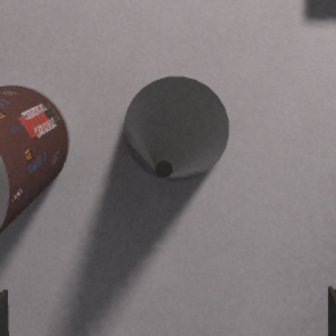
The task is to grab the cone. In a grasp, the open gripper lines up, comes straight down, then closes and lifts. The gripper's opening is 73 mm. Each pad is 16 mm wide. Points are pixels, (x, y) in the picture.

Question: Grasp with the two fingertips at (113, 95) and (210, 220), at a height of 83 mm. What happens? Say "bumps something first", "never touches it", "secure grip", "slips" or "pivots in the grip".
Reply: secure grip
